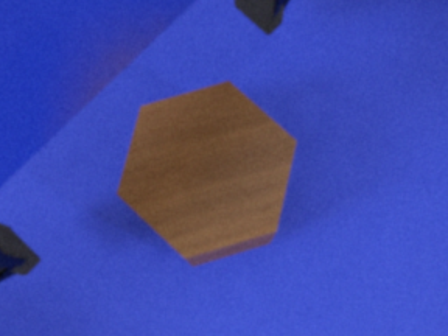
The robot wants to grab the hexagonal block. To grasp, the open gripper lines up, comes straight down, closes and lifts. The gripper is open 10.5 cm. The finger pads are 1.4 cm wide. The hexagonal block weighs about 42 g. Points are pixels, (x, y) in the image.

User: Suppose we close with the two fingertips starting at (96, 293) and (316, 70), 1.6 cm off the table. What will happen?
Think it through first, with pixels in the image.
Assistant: Way in: clear.
The fingers overlap it by 1.6 cm from their tips.
Width at the pads: 4.9 cm
Once gripped, the pads press on it head-on.
Weight: about 42 g
Center of mass: (209, 179), 0.1 cm horizontally from the middle of where it's gripped
The pads can hold that.
Answer: It's held firmly, and lifts cleanly.
